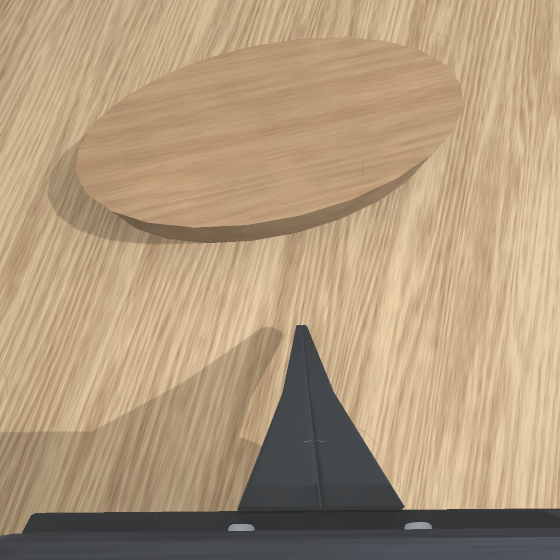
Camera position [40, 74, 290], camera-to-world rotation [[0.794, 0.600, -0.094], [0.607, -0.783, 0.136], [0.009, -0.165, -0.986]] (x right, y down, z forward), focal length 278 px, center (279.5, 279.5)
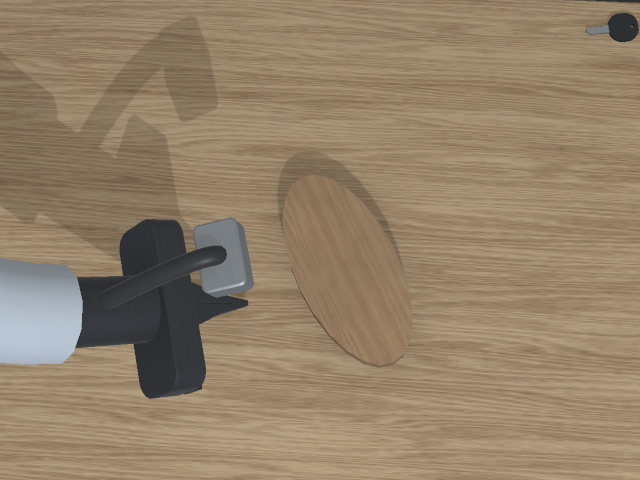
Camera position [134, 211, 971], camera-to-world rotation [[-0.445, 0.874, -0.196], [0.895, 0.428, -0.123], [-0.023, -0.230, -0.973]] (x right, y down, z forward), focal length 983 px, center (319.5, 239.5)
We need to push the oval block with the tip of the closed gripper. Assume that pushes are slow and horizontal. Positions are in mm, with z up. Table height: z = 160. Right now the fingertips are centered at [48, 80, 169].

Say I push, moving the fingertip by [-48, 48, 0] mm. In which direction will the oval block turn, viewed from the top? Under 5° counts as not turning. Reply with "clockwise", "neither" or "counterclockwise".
neither
